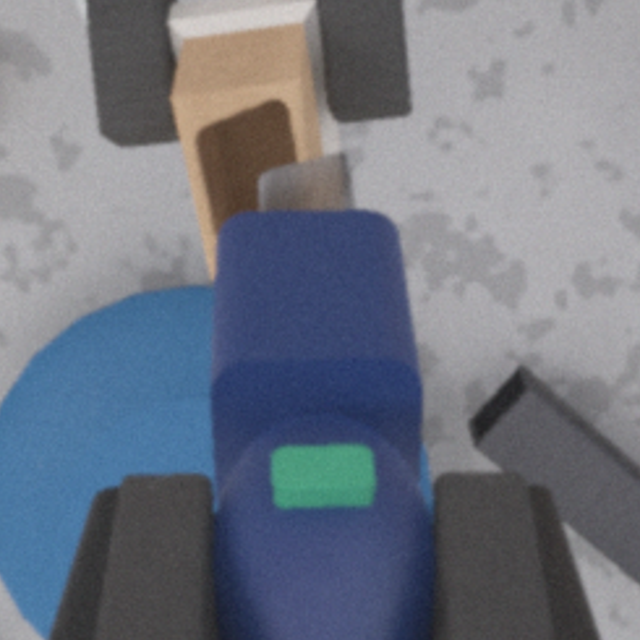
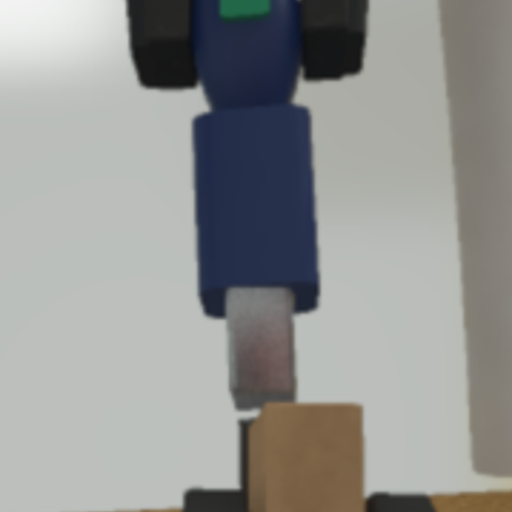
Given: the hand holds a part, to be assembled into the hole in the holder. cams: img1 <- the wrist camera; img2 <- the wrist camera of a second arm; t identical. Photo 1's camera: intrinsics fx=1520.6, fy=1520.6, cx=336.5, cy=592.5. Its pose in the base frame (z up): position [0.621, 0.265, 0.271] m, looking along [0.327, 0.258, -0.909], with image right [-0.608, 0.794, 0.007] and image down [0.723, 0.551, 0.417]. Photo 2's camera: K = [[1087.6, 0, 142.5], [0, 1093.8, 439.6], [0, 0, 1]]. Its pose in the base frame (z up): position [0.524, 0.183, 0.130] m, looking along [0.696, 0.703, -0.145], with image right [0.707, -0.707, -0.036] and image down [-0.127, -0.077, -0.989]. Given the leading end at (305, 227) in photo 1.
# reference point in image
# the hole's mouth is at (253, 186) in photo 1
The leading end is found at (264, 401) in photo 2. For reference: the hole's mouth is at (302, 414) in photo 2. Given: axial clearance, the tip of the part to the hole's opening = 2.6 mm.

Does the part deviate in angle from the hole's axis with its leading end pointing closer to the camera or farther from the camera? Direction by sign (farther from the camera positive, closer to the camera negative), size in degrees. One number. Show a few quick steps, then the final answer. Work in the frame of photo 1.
Leading end at (305, 227)
50 mm back along its center line: (321, 523)
If it were straight, that would be at (293, 528)
The difference has a component of 6.8 px closer to the camera
At about 9.92 px/mm, that's 6.8 / 9.92 = 0.7 mm
Its rear end leans asin(0.7 / 50) = 1° that way, so its leading end points farther from the camera
Final answer: 1
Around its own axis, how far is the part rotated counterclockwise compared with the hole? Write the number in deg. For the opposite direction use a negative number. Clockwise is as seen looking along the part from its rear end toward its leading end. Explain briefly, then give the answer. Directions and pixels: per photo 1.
Across its leading end, its midline runs from (262, 228) to (348, 226)
Matched to the hole, that would run from (262, 233) to (348, 220)
So it's rolled about 8° clockwise
Final answer: -8
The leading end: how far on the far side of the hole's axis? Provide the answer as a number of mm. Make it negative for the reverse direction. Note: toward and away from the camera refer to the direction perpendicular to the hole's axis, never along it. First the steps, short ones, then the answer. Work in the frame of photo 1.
Photo 1: leading end at (305, 227), hole at (253, 186)
Photo 2: leading end at (264, 401), hole at (302, 414)
Let g be the gap along the axis, d the offset away from photo 1's camera, and s the offset to the right in photo 1
s ≈ 5.7 mm
In photo 1 it looks 3.5 mm out along the axis: 0.44 g + 0.9 d - 0.04 s = 3.5
In photo 2 it looks 2.0 mm out along the axis: 0.99 g - 0.16 d - 0.01 s = 2.0
Solving: g = 2.5 mm, d = 2.9 mm
Final answer: 2.9
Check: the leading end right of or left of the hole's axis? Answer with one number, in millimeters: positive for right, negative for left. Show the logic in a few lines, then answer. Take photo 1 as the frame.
Leading end at (305, 227), hole at (253, 186)
Gap along the axis ≈ 2.6 mm
Pushed straight in, it lands at (305, 215)
Its miss has a component of 54.3 px right
Scale that way ≈ 9.6 px/mm
Offset = 54.3 / 9.6 = 5.7 mm
Final answer: 5.7
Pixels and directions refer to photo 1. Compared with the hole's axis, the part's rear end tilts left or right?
right
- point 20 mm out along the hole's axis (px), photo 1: (244, 283)
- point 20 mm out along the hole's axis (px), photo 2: (301, 277)
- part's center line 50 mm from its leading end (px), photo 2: (249, 75)
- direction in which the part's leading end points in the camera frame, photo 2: [0.03, 0.99, -0.13]
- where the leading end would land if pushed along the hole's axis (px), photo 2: (264, 418)
